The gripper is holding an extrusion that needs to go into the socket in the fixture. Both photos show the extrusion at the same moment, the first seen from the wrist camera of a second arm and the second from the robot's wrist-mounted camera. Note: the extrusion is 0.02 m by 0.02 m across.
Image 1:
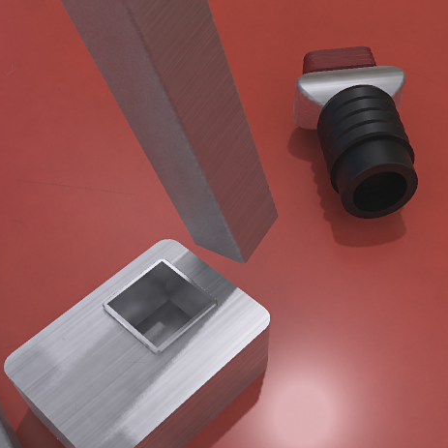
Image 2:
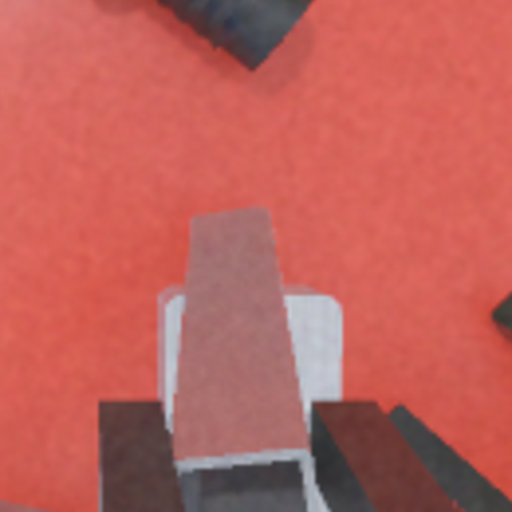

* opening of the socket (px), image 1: (159, 302)
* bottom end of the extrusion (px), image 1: (235, 228)
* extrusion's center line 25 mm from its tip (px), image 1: (211, 173)
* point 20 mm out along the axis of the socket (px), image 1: (150, 258)
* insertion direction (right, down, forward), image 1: [0.03, 0.52, 0.85]
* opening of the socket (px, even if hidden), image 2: (237, 373)
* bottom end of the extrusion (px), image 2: (235, 247)
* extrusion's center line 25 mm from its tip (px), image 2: (236, 278)
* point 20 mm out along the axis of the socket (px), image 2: (249, 389)
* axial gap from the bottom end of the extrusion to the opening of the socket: 3.6 mm
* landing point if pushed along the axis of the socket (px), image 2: (233, 246)
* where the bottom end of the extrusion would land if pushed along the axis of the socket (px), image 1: (235, 236)
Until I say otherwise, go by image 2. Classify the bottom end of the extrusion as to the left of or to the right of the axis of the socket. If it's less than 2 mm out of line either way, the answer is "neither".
neither
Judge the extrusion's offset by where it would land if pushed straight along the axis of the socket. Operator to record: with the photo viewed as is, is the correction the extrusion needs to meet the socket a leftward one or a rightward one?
Rightward
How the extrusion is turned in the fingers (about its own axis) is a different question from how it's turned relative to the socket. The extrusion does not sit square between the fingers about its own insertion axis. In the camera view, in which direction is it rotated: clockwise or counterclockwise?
Counterclockwise
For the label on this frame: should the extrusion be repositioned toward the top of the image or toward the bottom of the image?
Bottom
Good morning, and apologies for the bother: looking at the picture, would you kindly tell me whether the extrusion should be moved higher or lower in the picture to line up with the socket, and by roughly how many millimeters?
Lower, by 33.2 mm
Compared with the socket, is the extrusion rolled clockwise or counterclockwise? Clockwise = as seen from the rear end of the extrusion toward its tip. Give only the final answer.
counterclockwise
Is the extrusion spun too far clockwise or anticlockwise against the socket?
anticlockwise
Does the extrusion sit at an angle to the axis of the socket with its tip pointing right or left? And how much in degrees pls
7 deg right
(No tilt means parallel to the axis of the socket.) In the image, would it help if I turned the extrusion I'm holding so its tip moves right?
No
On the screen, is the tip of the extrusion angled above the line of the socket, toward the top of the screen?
Yes
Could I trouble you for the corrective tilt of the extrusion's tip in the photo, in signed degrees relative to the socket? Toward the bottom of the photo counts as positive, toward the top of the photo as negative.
+13°
